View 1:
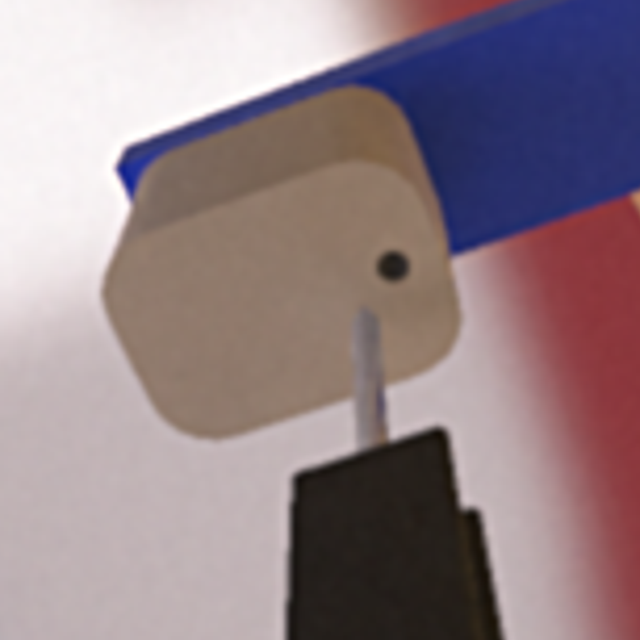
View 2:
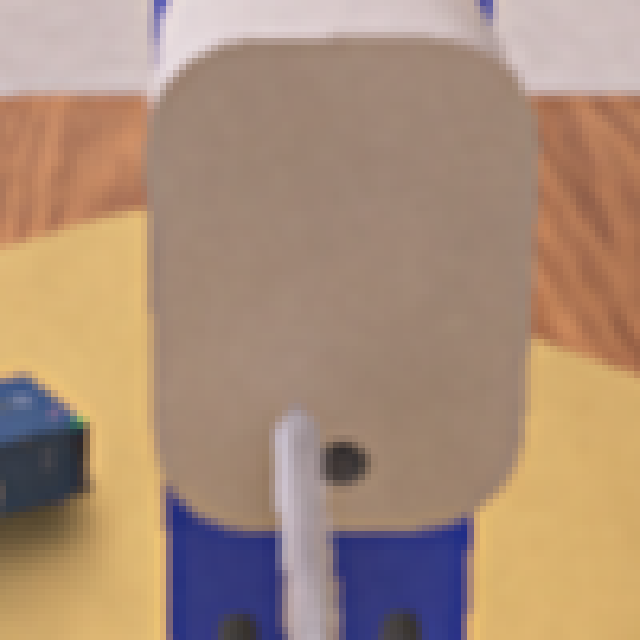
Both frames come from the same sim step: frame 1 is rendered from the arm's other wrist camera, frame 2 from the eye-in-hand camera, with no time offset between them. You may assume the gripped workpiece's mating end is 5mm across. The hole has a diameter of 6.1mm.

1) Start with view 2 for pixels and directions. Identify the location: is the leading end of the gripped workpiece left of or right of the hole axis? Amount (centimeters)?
left, 0.47 cm

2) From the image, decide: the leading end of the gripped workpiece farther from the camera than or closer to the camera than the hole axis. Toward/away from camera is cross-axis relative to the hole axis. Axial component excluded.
closer

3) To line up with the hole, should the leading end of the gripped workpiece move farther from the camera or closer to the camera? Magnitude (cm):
farther, 0.80 cm

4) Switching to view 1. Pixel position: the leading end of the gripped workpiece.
[364, 307]

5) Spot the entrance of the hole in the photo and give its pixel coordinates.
[393, 266]

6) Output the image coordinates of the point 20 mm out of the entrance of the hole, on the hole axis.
[399, 315]

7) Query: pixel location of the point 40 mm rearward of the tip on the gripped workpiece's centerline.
[371, 420]

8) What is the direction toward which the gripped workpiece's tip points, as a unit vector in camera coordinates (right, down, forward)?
[-0.01, -0.37, 0.93]

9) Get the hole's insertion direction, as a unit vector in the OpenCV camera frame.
[-0.01, -0.37, 0.93]

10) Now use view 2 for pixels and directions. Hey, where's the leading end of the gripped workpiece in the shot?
[295, 407]

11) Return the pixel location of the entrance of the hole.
[342, 464]

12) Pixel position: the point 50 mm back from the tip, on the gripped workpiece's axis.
[312, 630]

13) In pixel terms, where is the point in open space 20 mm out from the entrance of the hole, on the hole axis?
[351, 546]

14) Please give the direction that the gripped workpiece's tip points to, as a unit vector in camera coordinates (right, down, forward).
[-0.01, -0.37, 0.93]

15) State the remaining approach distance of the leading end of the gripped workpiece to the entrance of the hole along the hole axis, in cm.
0.02 cm

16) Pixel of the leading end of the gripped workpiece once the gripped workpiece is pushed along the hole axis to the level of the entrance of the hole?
[295, 406]

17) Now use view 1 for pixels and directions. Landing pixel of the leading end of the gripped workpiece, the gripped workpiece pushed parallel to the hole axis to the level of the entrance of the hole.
[364, 307]
